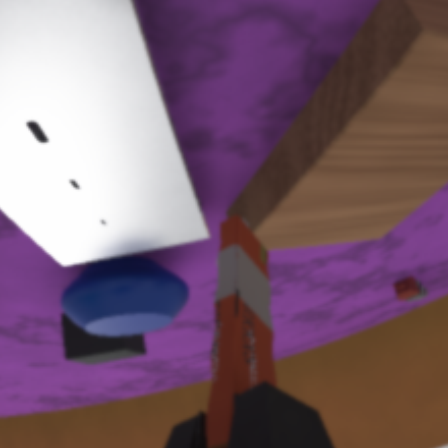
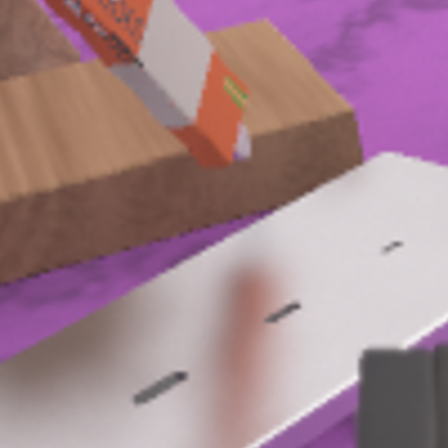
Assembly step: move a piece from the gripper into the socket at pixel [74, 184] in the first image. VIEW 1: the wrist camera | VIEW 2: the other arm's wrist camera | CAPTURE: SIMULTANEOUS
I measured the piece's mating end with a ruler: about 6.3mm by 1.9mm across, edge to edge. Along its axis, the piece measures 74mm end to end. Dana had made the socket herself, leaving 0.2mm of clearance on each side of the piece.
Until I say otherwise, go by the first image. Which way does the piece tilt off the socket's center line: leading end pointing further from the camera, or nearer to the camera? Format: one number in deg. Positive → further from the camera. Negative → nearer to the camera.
31
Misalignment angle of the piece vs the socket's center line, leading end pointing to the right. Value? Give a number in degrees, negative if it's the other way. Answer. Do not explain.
13
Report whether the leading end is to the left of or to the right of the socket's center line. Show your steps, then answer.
Leading end at [244, 221], socket at [74, 184]
Gap along the axis ≈ 6.3 mm
Pushed straight in, it lands at [239, 202]
Its miss has a component of 160.6 px to the right
Scale that way ≈ 3.81 px/mm
Offset = 160.6 / 3.81 = 42.2 mm
Final answer: Right
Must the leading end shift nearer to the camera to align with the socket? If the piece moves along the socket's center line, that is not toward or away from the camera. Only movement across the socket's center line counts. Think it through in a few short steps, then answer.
The first image: leading end at [244, 221], socket at [74, 184]
The second image: leading end at [247, 152], socket at [282, 312]
Let g be the gap along the axis, d the offset away from the first image's camera, and s the offset to the right in the first image
s ≈ 42.1 mm
In the first image it looks 12.8 mm out along the axis: 0.87 g + 0.48 d - 0.09 s = 12.8
In the second image it looks 0.1 mm across the axis (right is positive): 0.88 d - 0.48 s = 0.1
Solving: g = 6.3 mm, d = 23.1 mm
Final answer: Yes
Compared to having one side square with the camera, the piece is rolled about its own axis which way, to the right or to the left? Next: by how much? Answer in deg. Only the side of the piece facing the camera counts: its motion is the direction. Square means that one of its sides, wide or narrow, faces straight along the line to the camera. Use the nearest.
Hard to tell from this view: somewhere between 48 degrees left and 12 degrees left. I'd look again from closer, or from another side.
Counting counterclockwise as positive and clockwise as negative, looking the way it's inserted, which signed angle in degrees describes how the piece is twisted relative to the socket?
25°
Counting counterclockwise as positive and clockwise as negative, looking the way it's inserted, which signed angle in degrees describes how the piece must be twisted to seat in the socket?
-25°
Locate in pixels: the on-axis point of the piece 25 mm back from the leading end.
[244, 280]
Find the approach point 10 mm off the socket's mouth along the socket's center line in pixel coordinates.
[76, 221]
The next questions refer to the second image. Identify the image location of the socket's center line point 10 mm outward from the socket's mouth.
[269, 254]
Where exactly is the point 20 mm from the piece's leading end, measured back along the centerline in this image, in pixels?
[190, 87]
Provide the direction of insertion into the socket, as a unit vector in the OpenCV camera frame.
[0.09, 0.86, 0.50]
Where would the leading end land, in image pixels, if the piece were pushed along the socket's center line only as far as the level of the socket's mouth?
[255, 185]
